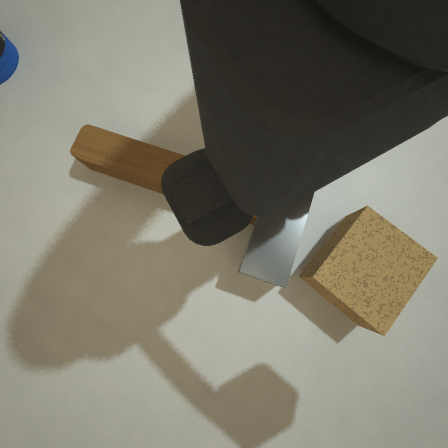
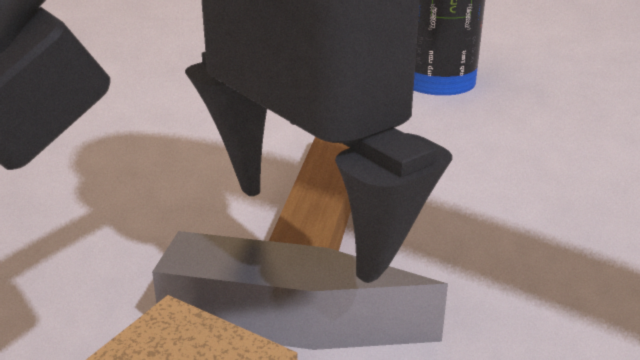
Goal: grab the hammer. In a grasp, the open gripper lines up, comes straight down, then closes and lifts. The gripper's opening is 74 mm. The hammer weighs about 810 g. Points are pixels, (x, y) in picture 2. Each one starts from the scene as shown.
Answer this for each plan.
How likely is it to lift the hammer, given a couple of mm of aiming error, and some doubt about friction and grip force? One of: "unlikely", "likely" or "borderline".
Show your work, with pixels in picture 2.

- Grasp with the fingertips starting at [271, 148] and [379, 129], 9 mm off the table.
Way in: clear.
The fingers overlap it by 14 mm from their tips.
They meet a corner or a slope.
That's too steep for friction to hold.
Answer: unlikely

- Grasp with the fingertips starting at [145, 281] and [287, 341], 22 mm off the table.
Way in: clear.
The fingers overlap it by 9 mm from their tips.
They meet a corner or a slope.
That's too steep for friction to hold.
Answer: unlikely
